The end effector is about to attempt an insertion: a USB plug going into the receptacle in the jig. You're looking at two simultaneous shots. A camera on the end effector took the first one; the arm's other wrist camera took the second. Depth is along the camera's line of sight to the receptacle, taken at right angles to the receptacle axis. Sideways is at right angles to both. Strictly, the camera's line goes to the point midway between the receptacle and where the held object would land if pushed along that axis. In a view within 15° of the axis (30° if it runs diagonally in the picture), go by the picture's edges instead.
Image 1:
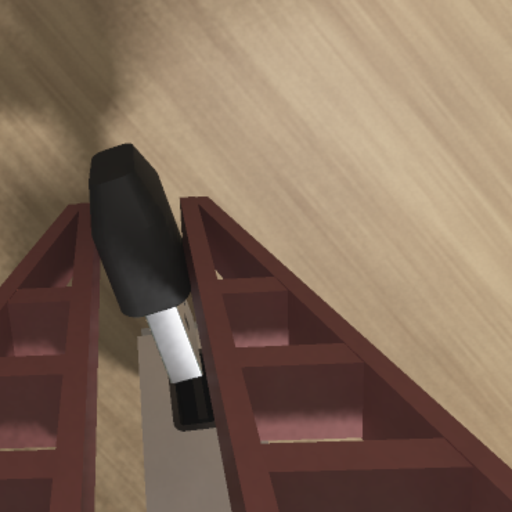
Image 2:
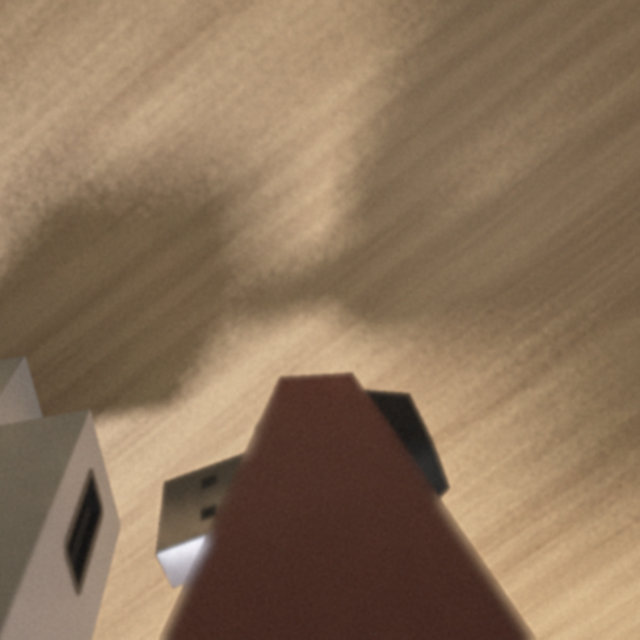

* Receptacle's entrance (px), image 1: (192, 387)
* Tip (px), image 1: (182, 348)
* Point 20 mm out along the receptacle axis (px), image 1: (170, 270)
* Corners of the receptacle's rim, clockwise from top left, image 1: (171, 357), (202, 353), (215, 421), (180, 425)
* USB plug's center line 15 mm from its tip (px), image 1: (147, 256)
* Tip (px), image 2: (166, 532)
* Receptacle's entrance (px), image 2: (85, 527)
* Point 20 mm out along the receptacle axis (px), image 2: (261, 499)
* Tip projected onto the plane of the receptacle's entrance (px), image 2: (78, 546)
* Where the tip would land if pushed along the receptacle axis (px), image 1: (193, 405)
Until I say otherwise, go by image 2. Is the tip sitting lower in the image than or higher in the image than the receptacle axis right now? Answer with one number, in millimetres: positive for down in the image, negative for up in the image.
1.7
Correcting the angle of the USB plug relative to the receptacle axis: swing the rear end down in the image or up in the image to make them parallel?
Down
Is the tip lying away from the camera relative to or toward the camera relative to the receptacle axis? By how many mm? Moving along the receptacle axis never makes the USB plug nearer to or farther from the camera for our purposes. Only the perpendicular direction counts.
2.7 mm toward
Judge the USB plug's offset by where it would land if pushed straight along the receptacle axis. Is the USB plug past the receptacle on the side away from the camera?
No
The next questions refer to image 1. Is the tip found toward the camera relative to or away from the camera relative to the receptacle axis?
Toward
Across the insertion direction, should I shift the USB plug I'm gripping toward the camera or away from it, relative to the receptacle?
I should shift it away from the camera.
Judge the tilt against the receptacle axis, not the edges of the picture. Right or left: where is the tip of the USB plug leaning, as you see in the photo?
right
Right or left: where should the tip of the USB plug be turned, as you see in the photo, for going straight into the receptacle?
left
